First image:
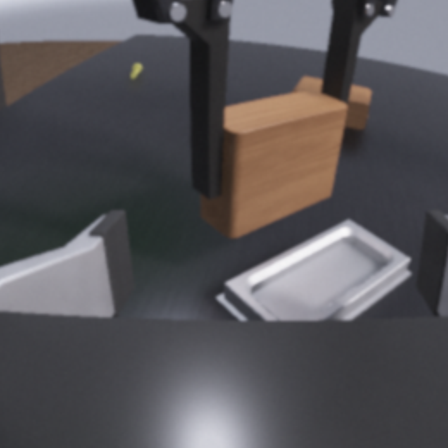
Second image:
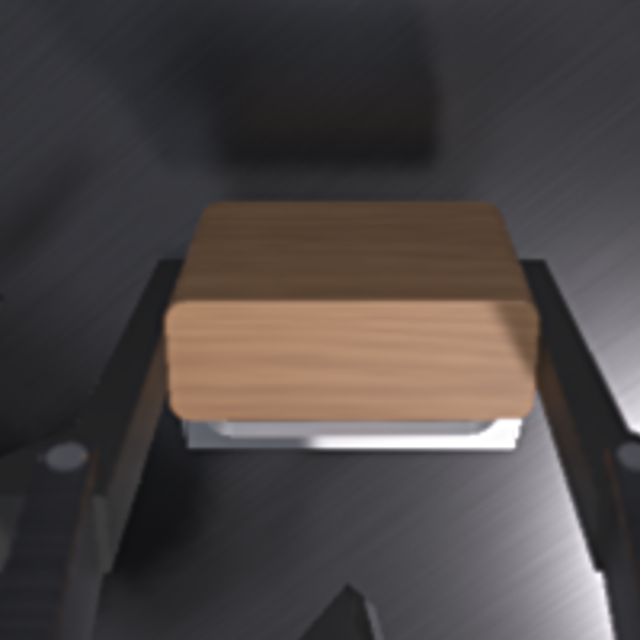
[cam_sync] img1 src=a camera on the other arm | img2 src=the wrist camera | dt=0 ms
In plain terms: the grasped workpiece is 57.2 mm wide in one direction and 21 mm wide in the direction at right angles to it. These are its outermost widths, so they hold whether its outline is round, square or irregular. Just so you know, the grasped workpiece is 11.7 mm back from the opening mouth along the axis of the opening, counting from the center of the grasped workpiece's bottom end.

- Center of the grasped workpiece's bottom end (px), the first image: (269,203)
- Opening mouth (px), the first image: (325,270)
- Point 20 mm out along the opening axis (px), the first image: (335,227)
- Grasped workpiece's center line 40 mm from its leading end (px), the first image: (279,111)
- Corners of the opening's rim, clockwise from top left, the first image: (244,284), (350,228), (394,256), (291,325)
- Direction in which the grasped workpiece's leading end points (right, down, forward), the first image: [-0.09, 0.79, 0.61]
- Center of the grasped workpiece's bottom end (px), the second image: (351,252)
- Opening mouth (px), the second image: (351,378)
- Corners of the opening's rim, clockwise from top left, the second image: (205,326), (496,326), (492,428), (210,428)
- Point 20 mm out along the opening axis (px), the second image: (351,431)
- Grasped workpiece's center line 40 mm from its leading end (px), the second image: (351,357)
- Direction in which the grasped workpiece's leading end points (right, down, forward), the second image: [0.00, -0.30, 0.95]
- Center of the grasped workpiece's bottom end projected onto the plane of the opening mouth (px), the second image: (351,229)
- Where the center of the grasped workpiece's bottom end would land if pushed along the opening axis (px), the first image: (266,227)
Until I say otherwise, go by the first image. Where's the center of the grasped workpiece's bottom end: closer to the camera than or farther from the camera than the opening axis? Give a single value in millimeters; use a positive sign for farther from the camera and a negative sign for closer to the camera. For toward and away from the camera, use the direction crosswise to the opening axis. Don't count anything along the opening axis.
+21.7
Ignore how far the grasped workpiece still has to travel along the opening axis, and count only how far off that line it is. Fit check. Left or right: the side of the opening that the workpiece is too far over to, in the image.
Left
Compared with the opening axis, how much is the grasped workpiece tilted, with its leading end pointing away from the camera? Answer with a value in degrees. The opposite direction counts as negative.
0.0
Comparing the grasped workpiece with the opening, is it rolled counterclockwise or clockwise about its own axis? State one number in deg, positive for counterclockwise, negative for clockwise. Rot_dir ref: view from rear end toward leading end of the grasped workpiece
0.0
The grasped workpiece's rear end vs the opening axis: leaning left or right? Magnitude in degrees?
0.0°
